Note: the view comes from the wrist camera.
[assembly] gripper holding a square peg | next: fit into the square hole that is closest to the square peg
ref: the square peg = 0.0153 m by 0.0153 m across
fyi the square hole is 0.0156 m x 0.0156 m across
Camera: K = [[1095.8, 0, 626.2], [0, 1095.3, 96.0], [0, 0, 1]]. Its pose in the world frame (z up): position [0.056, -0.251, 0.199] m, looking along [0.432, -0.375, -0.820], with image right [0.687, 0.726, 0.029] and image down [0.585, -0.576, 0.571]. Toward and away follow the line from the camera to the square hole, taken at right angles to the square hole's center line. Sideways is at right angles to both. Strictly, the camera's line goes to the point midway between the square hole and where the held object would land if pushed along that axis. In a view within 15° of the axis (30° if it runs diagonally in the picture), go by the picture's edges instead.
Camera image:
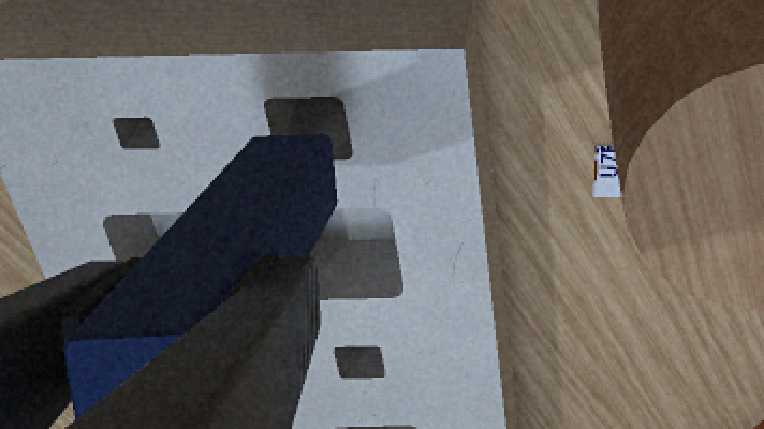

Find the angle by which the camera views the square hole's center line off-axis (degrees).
39°

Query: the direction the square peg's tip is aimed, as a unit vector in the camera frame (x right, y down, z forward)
[-0.07, -0.25, 0.97]

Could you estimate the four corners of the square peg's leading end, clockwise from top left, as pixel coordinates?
[251, 137], [329, 134], [336, 207], [259, 210]

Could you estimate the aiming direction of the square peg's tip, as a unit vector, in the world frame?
[0.22, -0.27, -0.94]

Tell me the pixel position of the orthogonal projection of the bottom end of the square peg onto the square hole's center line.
[294, 172]

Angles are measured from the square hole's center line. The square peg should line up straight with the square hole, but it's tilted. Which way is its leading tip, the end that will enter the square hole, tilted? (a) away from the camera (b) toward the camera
a

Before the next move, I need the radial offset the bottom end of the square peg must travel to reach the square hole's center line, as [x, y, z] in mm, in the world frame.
[-0.1, 0.0, 0.0]

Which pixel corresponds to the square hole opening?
[309, 129]

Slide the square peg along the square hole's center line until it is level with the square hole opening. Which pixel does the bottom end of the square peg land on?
[309, 129]

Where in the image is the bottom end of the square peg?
[294, 172]

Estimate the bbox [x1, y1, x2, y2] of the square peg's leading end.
[251, 134, 336, 210]

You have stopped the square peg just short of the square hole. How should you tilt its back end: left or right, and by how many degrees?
Right, 6°

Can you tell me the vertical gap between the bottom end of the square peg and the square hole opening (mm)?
13.7 mm

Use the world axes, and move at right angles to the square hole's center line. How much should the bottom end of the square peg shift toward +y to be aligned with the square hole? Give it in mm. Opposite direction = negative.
0.0

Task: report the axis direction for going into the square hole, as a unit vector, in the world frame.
[0.00, 0.00, -1.00]
